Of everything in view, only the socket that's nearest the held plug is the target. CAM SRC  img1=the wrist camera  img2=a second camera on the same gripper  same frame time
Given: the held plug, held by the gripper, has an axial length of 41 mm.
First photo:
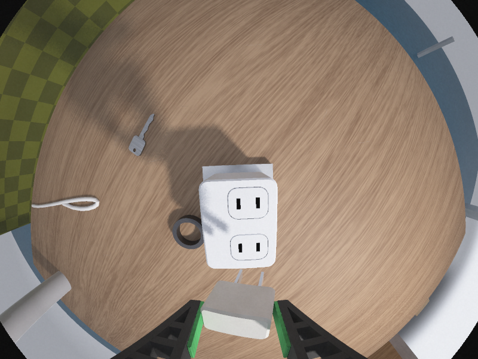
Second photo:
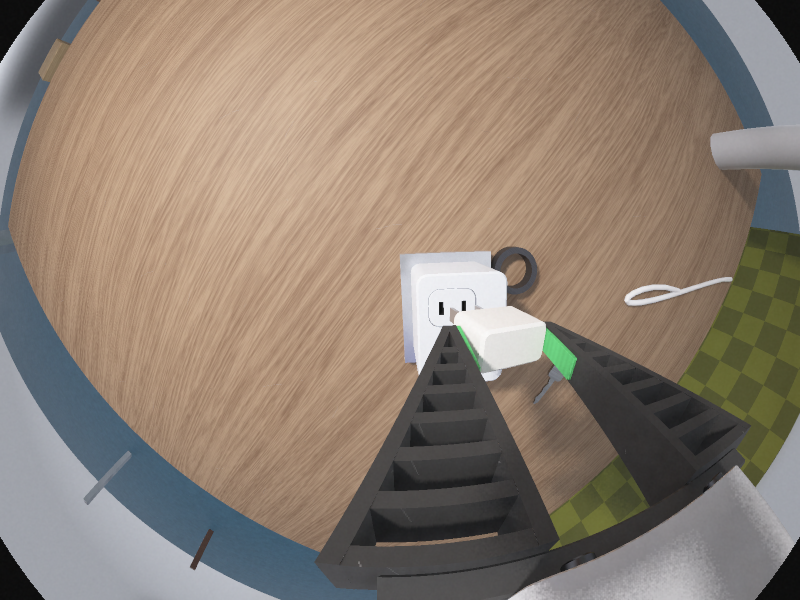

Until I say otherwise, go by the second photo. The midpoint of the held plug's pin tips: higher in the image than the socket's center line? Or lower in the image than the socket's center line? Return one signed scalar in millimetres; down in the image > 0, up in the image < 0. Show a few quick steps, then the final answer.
Tip at (463, 312), socket at (452, 307)
Gap along the axis ≈ 25.4 mm
Pushed straight in, it lands at (452, 299)
Its miss has a component of 8.3 px up in the image
Scale that way ≈ 1.77 px/mm
Offset = 8.3 / 1.77 = 4.7 mm
Final answer: -4.7
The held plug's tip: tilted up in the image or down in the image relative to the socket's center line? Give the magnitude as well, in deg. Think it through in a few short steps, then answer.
Tip at (463, 312)
30 mm back along its center line: (499, 336)
If it were straight, that would be at (481, 335)
The difference has a component of 3.0 px down in the image
At about 2.53 px/mm, that's 3.0 / 2.53 = 1.2 mm
Its tail end leans asin(1.2 / 30) = 2° that way, so its tip points up in the image
Final answer: 2° up
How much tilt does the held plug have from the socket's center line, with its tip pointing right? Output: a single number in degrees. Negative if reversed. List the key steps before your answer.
Tip at (463, 312)
30 mm back along its center line: (499, 336)
If it were straight, that would be at (481, 335)
The difference has a component of 18.4 px right
At about 2.51 px/mm, that's 18.4 / 2.51 = 7.3 mm
Its tail end leans asin(7.3 / 30) = 14° that way, so its tip points left
Final answer: -14
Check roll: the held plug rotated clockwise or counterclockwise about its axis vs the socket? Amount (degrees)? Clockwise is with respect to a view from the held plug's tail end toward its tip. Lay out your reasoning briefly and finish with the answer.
Across its tip, its midline runs from (462, 318) to (463, 306)
Matched to the socket, that would run from (463, 318) to (463, 306)
So it's rolled about 2° clockwise
Final answer: 2° clockwise
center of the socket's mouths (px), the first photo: (249, 247)
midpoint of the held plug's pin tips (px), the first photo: (251, 274)
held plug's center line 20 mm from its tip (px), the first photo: (244, 296)
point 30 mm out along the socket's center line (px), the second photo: (465, 325)
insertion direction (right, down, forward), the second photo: [-0.02, -0.24, 0.97]
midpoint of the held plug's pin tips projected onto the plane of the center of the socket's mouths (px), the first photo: (249, 253)
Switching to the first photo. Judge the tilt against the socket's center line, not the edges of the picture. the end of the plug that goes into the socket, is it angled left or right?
right
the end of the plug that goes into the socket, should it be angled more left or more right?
left
